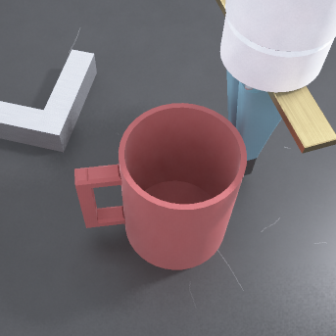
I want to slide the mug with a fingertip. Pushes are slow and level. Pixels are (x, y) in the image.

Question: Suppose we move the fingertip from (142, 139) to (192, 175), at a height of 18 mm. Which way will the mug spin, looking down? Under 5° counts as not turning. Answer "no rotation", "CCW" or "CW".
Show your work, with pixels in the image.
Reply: In the image, it goes mostly right.
The center of mass is at (168, 197). Projected to the push's height, it's at (167, 212).
The push's line passes above the center of mass.
Pushing right, above the center of mass, turns it clockwise.
Answer: CW
